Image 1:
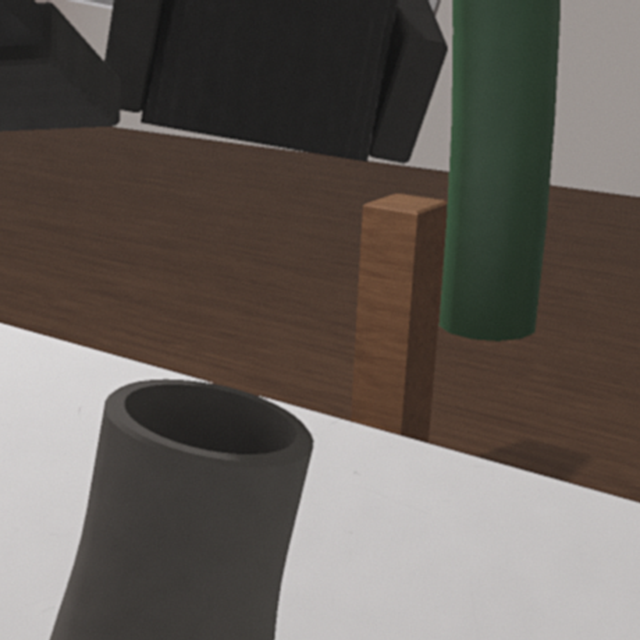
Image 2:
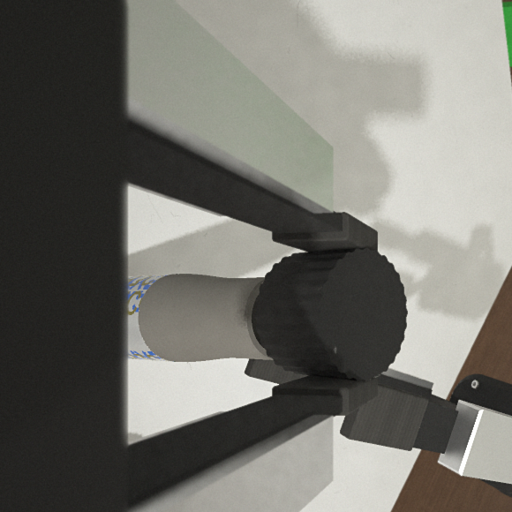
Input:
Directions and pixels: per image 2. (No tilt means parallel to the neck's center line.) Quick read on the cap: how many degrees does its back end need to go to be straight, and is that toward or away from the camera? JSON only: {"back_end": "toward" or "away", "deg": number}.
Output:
{"back_end": "away", "deg": 7}
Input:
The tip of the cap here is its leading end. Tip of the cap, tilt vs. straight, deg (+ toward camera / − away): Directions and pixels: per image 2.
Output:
-7°
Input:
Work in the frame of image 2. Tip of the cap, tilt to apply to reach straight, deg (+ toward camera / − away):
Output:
7°
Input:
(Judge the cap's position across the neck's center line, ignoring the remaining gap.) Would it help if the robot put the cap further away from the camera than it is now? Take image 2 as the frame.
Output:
Yes
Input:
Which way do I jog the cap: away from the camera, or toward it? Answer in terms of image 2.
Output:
away
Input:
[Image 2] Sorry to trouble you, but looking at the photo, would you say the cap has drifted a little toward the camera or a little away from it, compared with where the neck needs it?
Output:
toward
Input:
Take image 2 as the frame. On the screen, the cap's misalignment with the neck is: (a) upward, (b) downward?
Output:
(a) upward
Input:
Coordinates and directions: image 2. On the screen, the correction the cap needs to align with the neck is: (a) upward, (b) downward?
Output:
(b) downward
